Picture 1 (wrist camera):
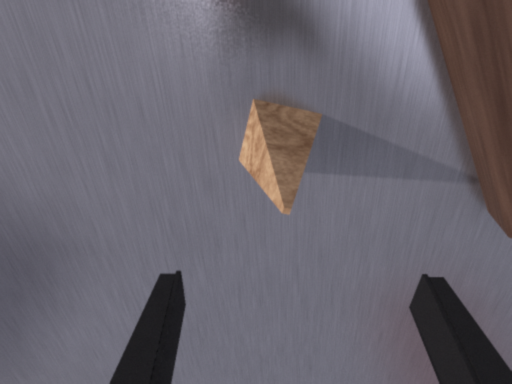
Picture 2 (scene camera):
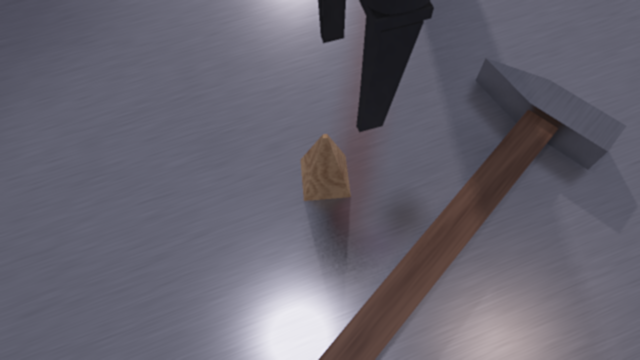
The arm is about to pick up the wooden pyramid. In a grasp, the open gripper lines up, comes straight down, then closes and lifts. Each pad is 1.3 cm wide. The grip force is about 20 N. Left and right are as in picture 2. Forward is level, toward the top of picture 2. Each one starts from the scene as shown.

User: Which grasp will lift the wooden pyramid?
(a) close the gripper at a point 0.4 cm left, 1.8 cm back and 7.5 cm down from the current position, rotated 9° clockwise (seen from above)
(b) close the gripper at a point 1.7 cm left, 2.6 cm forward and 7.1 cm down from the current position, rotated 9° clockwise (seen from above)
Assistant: (a)

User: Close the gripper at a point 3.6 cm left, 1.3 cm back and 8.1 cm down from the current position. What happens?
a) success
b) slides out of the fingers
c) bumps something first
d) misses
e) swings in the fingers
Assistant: d

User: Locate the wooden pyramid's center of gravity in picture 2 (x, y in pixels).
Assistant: (325, 167)
